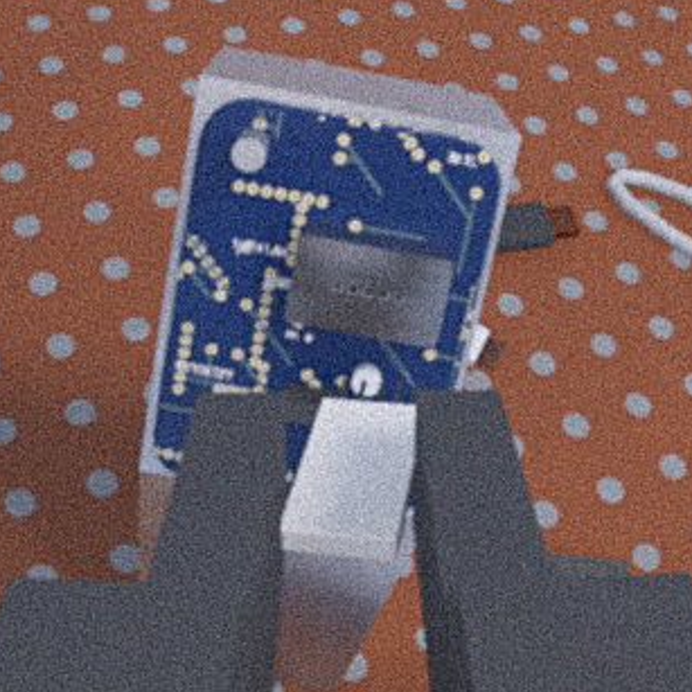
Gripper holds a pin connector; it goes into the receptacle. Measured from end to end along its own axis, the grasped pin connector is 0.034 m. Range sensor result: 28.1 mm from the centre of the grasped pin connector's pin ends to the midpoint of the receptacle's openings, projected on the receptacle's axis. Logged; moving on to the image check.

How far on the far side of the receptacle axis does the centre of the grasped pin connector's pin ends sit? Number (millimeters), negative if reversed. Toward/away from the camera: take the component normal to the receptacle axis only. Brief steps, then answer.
Tip at [382, 383], receptacle at [368, 292]
Gap along the axis ≈ 28.1 mm
Pushed straight in, it lands at [377, 315]
Its miss has a component of 23.2 px farther from the camera
Scale that way ≈ 5.82 px/mm
Offset = 23.2 / 5.82 = 4.0 mm
So: 4.0
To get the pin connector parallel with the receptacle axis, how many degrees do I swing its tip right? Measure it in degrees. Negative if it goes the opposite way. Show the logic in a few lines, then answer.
Tip at [382, 383]
30 mm back along its center line: [344, 522]
If it were straight, that would be at [390, 484]
The difference has a component of 48.9 px left
At about 8.51 px/mm, that's 48.9 / 8.51 = 5.7 mm
Its rear end leans asin(5.7 / 30) = 11° that way, so its tip points right
So: -11
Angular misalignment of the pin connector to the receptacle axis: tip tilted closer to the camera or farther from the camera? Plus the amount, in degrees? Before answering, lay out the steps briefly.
Tip at [382, 383]
30 mm back along its center line: [344, 522]
If it were straight, that would be at [390, 484]
The difference has a component of 39.5 px farther from the camera
At about 7.35 px/mm, that's 39.5 / 7.35 = 5.4 mm
Its rear end leans asin(5.4 / 30) = 10° that way, so its tip points closer to the camera
So: Closer, 10 degrees
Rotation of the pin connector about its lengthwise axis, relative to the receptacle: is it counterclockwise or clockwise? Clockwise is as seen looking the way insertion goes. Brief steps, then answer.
Across its tip, its midline runs from [344, 380] to [421, 386]
Matched to the receptacle, that would run from [344, 374] to [420, 392]
So it's rolled about 11° counterclockwise
So: Counterclockwise
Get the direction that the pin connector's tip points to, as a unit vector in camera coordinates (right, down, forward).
[0.18, -0.43, 0.88]
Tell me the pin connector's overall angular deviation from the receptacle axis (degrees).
15 degrees
